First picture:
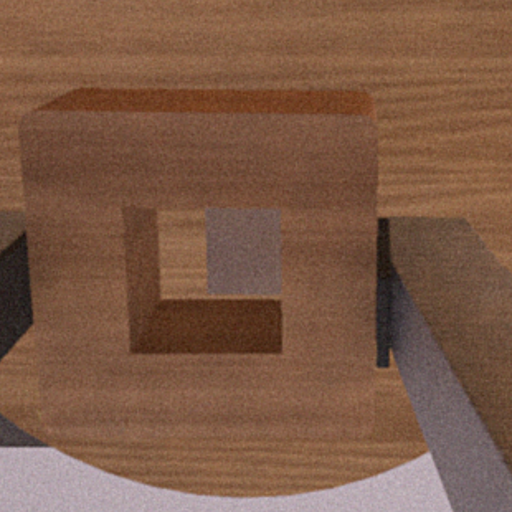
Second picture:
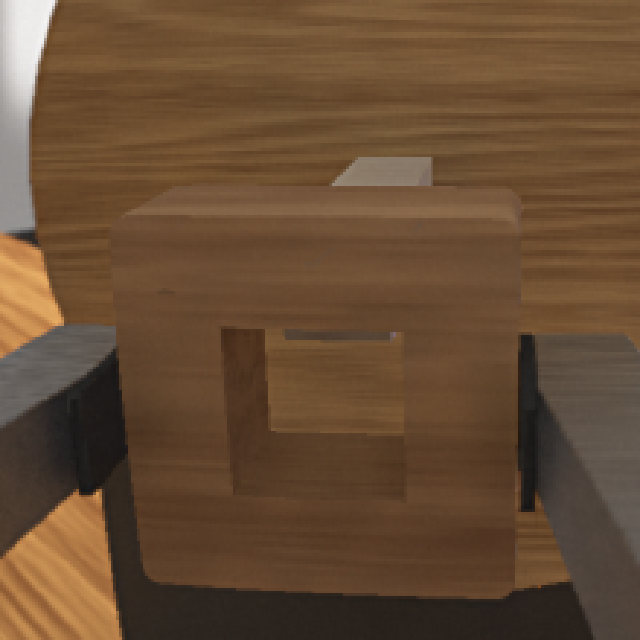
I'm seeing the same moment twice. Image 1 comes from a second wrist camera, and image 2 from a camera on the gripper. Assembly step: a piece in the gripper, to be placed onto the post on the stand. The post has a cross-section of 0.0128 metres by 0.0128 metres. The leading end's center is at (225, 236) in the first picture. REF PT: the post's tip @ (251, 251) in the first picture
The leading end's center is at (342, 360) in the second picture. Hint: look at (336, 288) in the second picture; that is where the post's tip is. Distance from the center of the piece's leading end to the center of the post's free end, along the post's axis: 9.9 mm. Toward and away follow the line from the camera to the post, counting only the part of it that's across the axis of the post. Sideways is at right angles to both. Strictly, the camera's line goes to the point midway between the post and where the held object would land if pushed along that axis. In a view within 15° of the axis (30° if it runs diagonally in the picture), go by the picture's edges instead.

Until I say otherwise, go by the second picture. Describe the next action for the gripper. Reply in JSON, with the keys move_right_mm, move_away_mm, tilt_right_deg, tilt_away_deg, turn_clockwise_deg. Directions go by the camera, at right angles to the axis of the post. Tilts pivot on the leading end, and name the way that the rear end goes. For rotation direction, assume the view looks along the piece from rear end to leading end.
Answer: {"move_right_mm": -4.4, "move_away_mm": -3.8, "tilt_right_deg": 1, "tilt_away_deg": -1, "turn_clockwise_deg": 0}

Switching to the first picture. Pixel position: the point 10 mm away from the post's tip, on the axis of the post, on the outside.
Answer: (242, 276)

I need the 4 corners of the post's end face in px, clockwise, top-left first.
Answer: (204, 207), (296, 208), (297, 295), (207, 293)

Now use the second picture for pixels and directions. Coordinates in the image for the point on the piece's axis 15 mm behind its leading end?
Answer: (317, 409)

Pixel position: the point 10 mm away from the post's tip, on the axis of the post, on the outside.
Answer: (322, 311)

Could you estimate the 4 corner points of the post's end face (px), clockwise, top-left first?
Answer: (280, 234), (390, 234), (391, 342), (284, 340)

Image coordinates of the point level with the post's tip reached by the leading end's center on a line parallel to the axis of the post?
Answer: (354, 333)

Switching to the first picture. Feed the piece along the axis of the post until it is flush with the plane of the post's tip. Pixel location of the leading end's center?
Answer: (236, 214)
